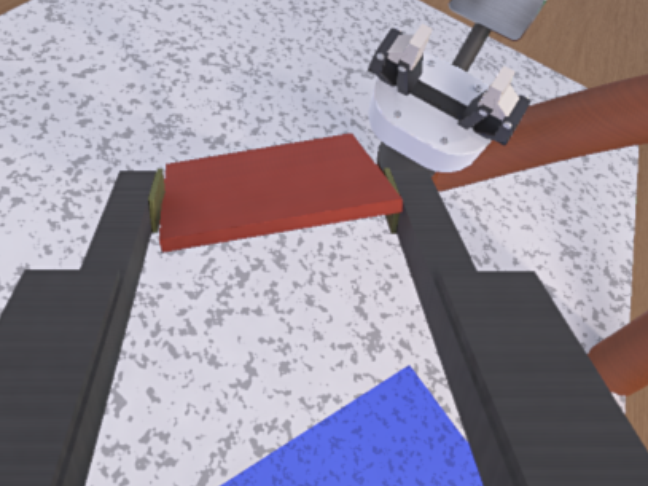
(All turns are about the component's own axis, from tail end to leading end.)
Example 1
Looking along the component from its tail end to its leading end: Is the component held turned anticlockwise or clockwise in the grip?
anticlockwise
